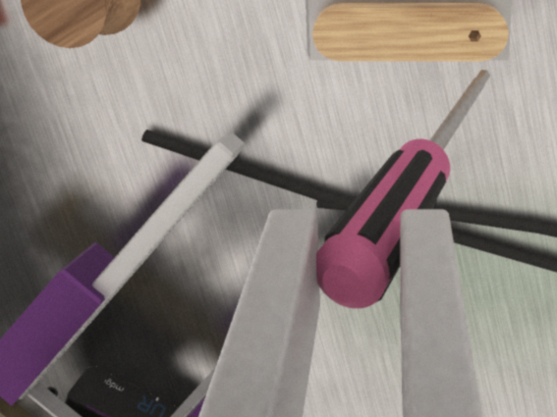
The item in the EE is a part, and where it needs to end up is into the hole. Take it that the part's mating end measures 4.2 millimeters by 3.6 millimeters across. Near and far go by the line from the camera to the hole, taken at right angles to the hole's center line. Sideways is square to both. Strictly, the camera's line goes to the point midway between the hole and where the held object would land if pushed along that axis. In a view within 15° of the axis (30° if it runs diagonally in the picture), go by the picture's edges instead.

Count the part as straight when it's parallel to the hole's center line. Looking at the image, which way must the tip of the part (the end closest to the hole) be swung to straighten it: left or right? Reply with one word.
left

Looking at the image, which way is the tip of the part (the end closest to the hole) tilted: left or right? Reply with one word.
right

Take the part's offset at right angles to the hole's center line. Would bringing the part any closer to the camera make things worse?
No

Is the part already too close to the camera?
No

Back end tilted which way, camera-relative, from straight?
Toward the camera.

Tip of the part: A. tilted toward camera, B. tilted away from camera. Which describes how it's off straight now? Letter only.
B

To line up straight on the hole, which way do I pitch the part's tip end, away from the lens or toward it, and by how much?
Toward the lens, 9°
